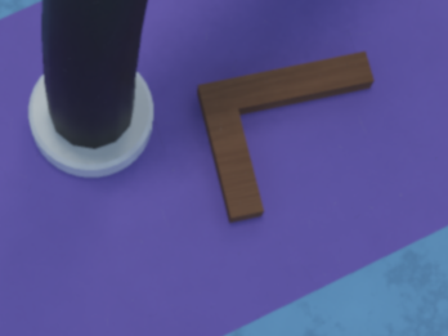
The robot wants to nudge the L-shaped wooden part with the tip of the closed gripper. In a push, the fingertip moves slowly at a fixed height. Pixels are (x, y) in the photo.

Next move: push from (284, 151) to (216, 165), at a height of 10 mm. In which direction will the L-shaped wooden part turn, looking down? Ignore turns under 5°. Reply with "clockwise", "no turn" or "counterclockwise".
clockwise
